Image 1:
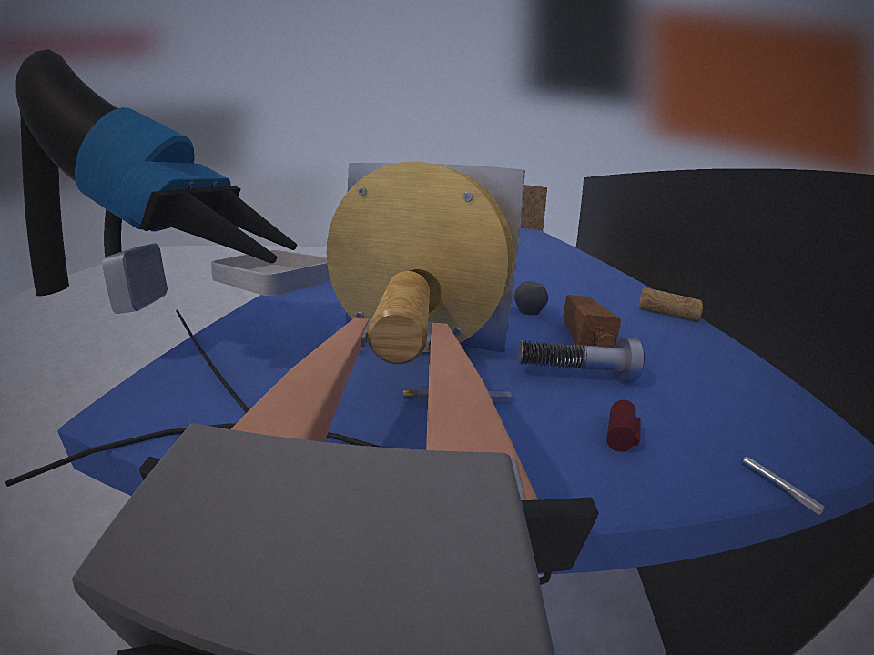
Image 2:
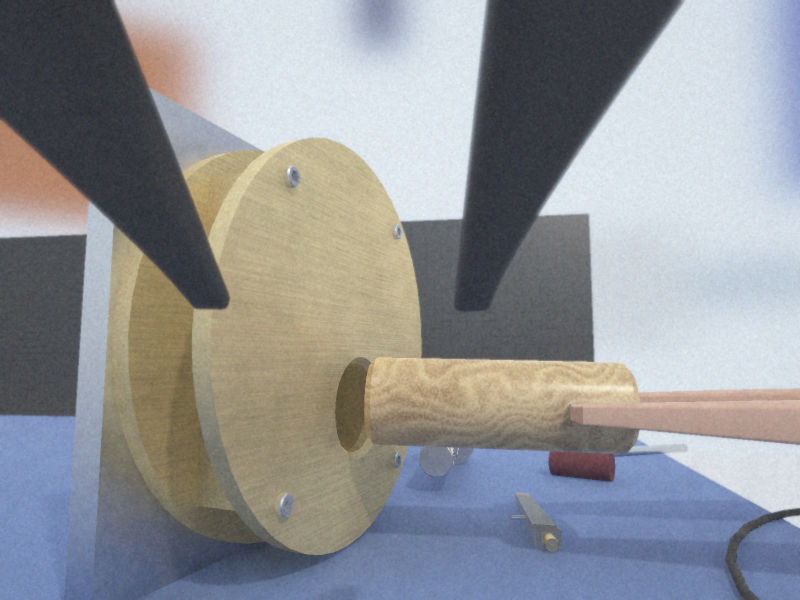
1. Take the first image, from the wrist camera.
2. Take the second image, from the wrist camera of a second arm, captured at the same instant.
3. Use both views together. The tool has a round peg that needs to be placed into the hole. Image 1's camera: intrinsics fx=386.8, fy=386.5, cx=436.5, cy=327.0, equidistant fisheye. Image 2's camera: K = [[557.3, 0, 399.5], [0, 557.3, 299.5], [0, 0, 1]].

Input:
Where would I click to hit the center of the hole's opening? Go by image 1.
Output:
(418, 294)
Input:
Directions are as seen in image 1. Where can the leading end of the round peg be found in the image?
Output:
(408, 291)
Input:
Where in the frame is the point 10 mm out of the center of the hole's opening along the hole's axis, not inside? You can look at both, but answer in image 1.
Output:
(413, 297)
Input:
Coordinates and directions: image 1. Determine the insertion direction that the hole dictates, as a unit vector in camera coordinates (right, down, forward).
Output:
[0.30, -0.31, 0.90]
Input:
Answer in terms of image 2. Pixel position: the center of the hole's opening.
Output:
(360, 407)
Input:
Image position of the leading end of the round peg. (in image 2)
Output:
(370, 400)
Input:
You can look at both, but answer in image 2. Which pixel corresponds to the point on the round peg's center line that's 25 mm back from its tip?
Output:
(448, 402)
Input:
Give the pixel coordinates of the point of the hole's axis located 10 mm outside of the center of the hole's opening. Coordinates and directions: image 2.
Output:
(387, 408)
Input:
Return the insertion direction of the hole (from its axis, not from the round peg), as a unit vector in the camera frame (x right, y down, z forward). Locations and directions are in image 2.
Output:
[-0.92, 0.04, 0.39]
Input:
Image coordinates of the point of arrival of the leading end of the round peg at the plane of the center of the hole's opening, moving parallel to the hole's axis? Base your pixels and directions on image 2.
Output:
(353, 399)
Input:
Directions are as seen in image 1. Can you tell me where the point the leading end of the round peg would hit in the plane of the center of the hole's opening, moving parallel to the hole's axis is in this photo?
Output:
(411, 289)
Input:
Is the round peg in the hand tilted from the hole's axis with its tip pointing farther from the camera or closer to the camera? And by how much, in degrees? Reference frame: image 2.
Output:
18 degrees closer
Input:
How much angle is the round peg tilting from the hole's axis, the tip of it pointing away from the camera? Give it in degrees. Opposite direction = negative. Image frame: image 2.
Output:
-18
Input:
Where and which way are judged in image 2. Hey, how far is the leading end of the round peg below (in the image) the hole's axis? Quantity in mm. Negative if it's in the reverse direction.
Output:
-2.3
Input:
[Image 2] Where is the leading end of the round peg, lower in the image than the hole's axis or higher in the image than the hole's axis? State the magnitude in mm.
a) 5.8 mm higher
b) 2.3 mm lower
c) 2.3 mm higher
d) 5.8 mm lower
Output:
c
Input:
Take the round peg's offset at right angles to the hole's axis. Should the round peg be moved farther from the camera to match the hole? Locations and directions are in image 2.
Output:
Yes
